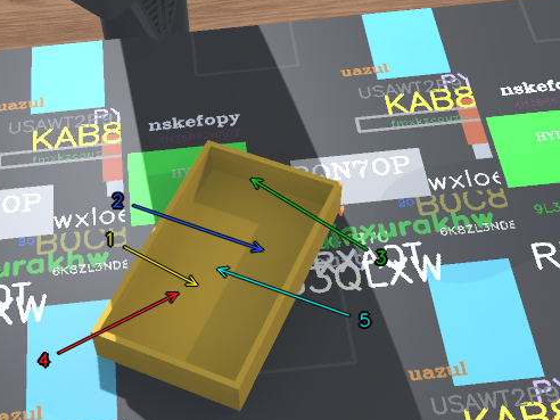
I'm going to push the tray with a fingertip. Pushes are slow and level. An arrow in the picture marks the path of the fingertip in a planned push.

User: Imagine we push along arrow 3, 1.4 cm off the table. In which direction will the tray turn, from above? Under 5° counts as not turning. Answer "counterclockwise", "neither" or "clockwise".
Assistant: counterclockwise
